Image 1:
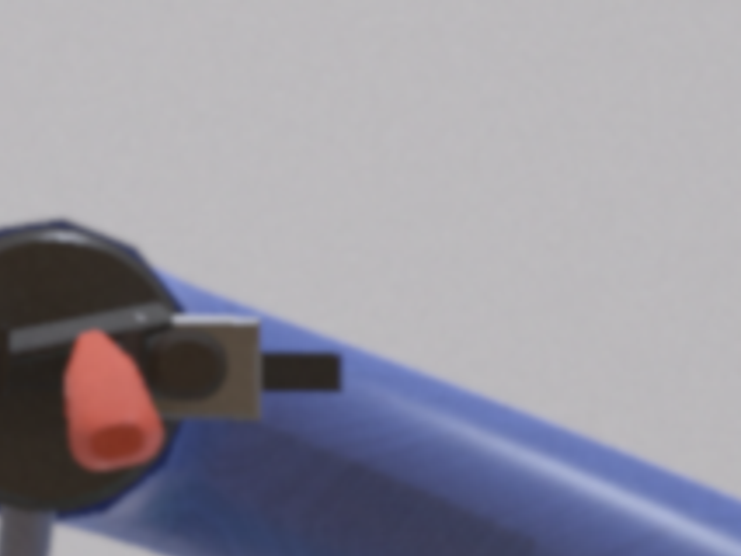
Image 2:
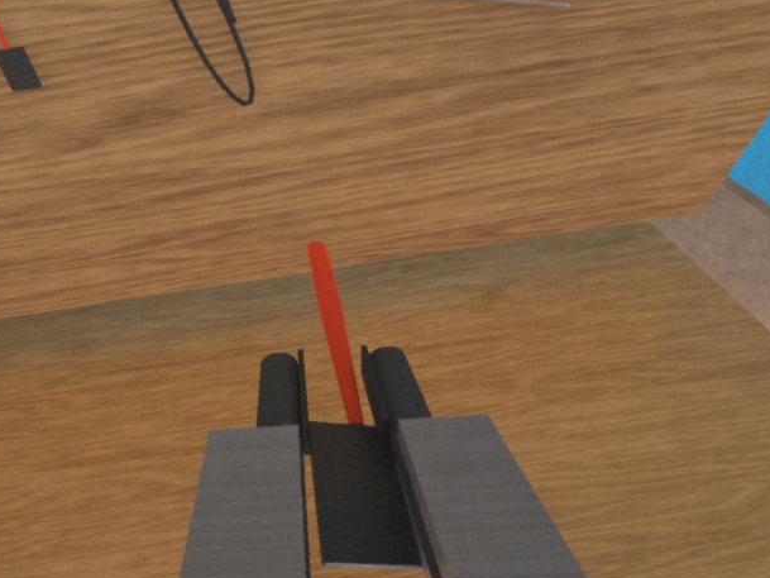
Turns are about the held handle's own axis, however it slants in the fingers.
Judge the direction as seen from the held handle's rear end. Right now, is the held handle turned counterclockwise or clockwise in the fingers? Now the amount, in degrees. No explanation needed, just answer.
12° clockwise

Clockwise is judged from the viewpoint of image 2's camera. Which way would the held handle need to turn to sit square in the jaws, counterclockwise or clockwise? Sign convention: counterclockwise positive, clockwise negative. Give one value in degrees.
12
